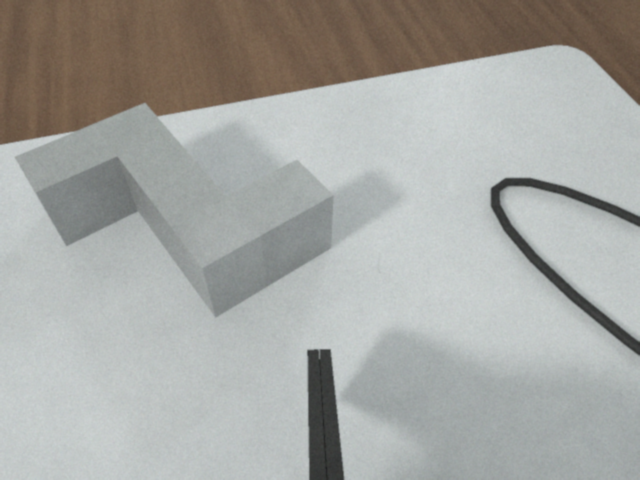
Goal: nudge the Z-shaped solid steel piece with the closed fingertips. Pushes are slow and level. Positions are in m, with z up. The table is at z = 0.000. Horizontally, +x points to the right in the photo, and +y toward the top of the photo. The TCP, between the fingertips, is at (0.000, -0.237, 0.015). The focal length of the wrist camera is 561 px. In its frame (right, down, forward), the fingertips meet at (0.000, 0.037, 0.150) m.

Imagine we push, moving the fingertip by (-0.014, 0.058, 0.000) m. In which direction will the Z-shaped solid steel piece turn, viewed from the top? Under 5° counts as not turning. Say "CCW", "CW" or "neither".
CCW

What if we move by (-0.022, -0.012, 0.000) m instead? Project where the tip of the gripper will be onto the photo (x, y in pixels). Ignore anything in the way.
(230, 425)
